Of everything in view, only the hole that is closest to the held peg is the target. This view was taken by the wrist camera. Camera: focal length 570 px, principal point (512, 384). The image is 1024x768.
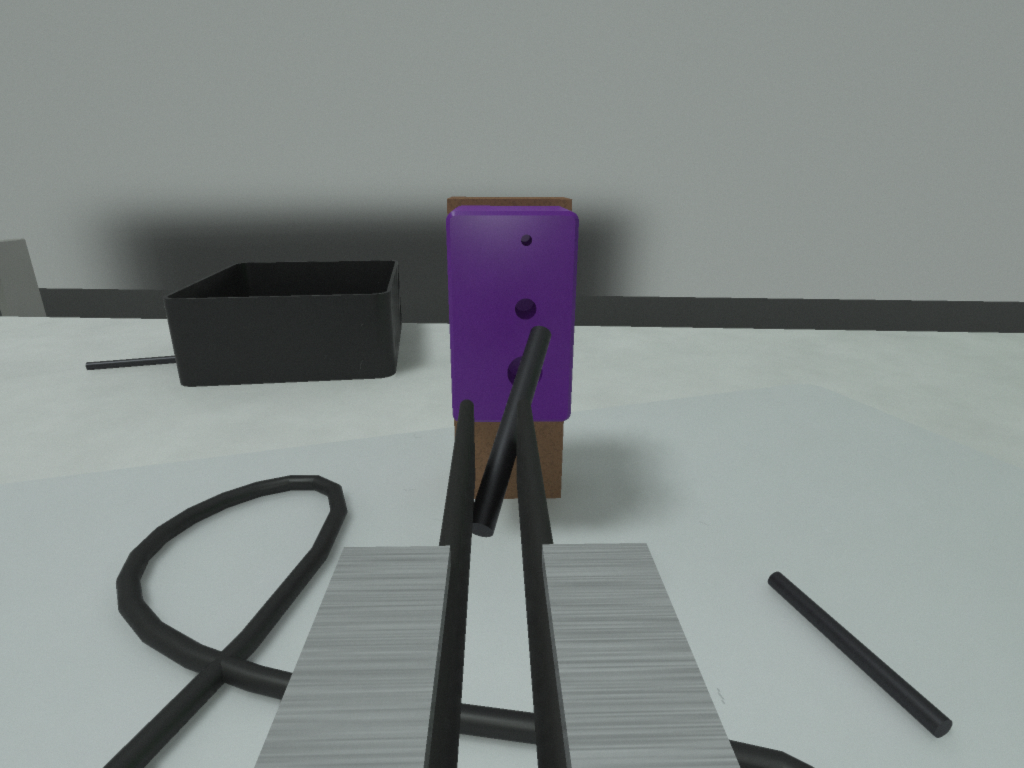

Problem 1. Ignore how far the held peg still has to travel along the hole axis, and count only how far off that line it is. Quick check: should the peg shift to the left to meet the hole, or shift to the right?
It should shift to the left.

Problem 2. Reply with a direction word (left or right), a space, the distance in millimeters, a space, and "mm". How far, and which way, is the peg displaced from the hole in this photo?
right 2.5 mm

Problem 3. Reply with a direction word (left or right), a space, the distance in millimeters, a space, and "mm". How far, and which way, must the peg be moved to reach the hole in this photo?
left 2.5 mm

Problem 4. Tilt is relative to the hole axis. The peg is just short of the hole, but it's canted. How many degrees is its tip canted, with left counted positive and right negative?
-16°

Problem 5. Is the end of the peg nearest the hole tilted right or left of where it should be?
right

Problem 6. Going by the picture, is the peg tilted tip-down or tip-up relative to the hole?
tip-up

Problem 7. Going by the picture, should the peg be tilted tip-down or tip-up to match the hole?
tip-down
